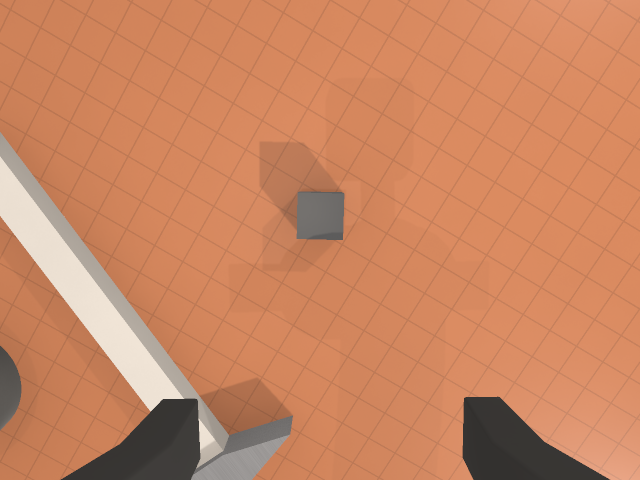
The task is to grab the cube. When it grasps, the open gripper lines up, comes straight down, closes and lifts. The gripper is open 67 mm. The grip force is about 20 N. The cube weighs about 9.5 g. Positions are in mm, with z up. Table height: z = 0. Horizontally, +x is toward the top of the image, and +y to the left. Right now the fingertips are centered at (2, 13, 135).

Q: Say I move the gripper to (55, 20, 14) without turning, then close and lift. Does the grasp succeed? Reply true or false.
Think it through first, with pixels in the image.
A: Open fingertips: (244, 199) and (383, 197)
Their height above the table: 14 mm
Way in: clear.
The fingers overlap it by 8 mm from their tips.
Width at the pads: 21 mm
Once gripped, the pads press on it head-on.
Weight: about 9.5 g
Center of mass: (320, 214), 7 mm horizontally from the middle of where it's gripped
The pads can hold that.
Answer: true
